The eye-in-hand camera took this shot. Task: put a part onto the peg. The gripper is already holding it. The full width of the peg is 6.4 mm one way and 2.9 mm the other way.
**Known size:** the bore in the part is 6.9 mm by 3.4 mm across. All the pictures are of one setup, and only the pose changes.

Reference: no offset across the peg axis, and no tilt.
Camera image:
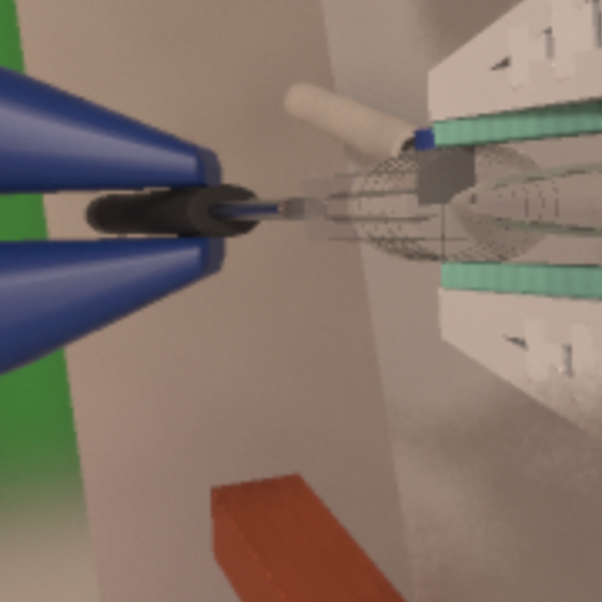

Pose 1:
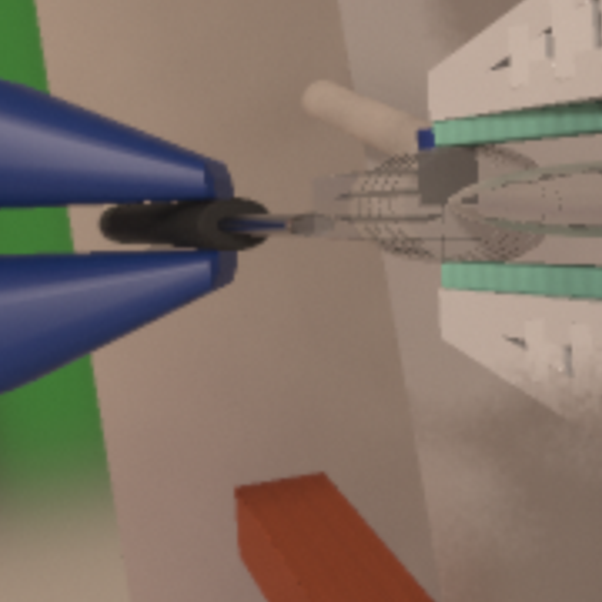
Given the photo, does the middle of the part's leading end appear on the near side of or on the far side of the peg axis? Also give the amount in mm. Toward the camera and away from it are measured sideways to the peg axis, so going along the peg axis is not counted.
far side, 0.4 mm
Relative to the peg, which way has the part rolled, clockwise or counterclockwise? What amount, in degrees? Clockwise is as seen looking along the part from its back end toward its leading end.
clockwise, 2 degrees
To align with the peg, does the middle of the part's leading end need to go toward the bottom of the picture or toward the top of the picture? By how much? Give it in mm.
down, 1.9 mm
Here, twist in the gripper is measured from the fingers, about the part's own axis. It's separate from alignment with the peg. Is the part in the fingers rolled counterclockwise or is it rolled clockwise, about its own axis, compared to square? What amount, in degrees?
clockwise, 1 degree

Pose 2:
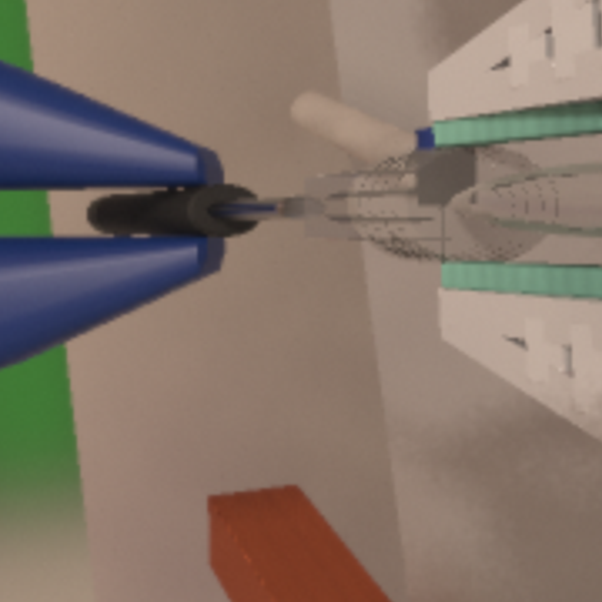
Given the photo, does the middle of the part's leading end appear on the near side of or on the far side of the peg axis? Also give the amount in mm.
far side, 0.1 mm
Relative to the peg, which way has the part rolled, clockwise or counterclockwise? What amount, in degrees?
0 degrees
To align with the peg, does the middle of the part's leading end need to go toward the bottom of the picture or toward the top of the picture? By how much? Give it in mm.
up, 0.2 mm
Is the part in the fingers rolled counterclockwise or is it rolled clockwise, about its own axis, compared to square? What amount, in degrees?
clockwise, 1 degree
